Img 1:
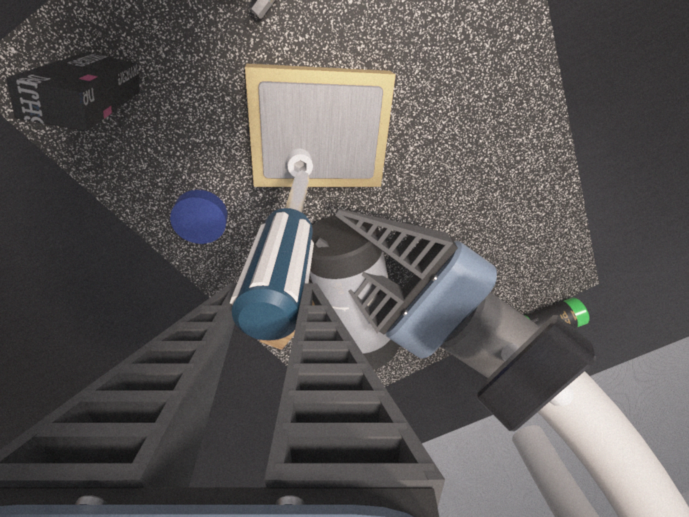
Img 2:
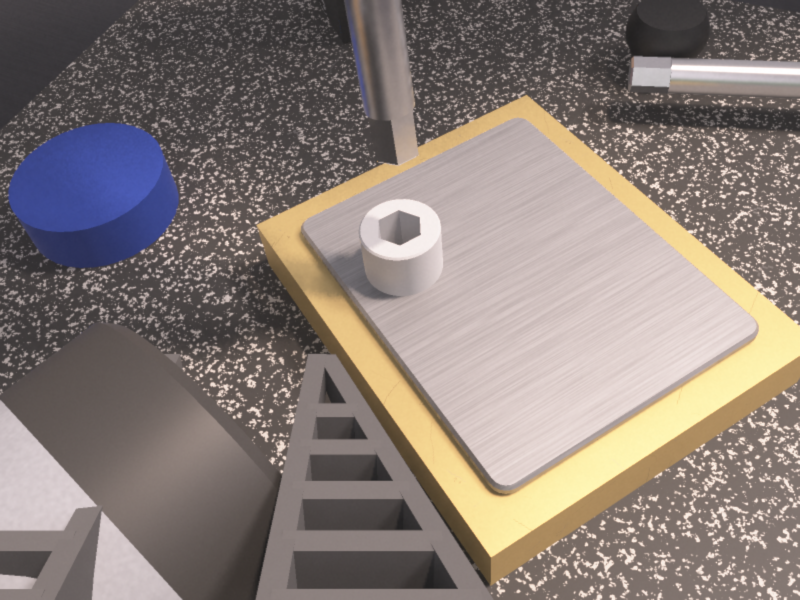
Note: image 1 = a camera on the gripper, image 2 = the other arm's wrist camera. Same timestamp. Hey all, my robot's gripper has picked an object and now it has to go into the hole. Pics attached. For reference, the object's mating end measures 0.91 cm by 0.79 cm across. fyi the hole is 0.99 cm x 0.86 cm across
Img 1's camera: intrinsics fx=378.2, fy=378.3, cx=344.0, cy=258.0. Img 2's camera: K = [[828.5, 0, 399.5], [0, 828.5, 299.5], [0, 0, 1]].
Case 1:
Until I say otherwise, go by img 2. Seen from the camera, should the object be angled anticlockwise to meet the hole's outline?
No

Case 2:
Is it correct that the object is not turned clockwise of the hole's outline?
Yes

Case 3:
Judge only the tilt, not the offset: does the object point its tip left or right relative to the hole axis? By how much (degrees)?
Right, 2 degrees
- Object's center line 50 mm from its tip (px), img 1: (293, 211)
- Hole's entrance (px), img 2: (399, 227)
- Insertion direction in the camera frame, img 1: [-0.15, -0.57, 0.81]

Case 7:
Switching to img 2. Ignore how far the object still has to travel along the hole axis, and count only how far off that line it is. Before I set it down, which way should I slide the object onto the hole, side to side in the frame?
Left

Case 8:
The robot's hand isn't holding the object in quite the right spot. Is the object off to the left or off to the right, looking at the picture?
It's off to the right.
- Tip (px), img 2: (396, 153)
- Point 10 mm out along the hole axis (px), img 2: (395, 192)
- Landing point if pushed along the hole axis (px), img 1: (300, 165)
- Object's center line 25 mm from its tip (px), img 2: (376, 27)
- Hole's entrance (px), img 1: (300, 166)

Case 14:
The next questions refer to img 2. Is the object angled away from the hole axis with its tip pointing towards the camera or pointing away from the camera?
Towards

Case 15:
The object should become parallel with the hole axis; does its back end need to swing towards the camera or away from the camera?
Towards

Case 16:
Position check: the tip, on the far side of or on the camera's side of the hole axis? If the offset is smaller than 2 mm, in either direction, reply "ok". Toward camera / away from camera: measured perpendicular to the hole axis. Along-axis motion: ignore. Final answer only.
ok
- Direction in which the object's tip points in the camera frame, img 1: [0.00, -0.54, 0.84]
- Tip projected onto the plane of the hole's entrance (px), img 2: (404, 225)
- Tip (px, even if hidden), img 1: (302, 176)
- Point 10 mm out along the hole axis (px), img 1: (301, 172)
